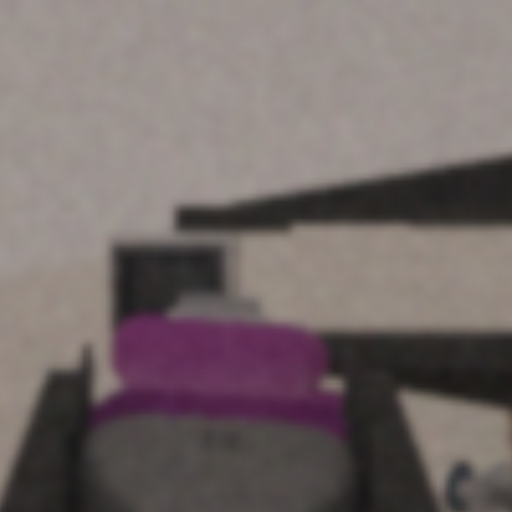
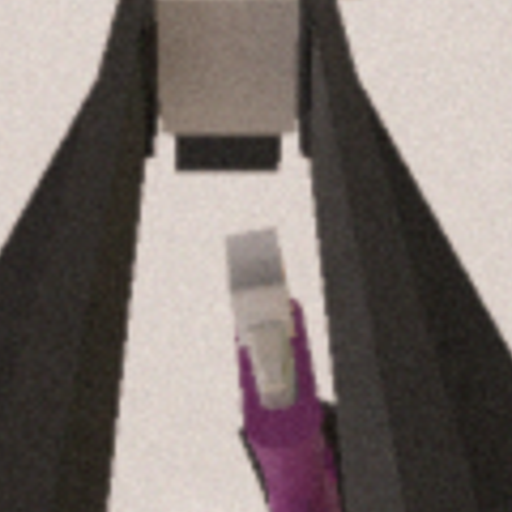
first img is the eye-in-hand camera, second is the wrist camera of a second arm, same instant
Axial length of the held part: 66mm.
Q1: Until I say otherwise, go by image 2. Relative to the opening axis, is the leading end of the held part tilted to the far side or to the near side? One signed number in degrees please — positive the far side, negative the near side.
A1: 1
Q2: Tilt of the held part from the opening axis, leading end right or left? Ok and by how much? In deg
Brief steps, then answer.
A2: Leading end at [253, 257]
30 mm back along its center line: [290, 440]
If it were straight, that would be at [251, 439]
The difference has a component of 39.4 px right
At about 7.52 px/mm, that's 39.4 / 7.52 = 5.2 mm
Its back end leans asin(5.2 / 30) = 10° that way, so its leading end points left
Answer: Left, 10°
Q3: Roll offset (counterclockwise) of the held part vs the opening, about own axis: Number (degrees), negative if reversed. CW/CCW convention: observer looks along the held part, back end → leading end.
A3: -3
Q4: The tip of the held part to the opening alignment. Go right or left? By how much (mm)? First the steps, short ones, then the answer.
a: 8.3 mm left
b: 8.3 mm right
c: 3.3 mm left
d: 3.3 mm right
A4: Leading end at [253, 257], opening at [227, 133]
Gap along the axis ≈ 13.0 mm
Pushed straight in, it lands at [254, 168]
Its miss has a component of 27.0 px right
Scale that way ≈ 8.2 px/mm
Offset = 27.0 / 8.2 = 3.3 mm
Answer: c
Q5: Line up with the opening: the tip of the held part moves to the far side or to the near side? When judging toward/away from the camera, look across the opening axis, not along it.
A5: Far side
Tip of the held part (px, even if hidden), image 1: [217, 320]
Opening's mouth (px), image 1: [168, 288]
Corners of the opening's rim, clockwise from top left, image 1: [126, 259], [209, 260], [209, 316], [126, 316]
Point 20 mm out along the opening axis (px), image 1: [158, 299]
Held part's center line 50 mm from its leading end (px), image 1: [217, 467]
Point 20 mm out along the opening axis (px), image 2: [227, 262]
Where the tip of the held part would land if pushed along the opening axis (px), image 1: [219, 311]
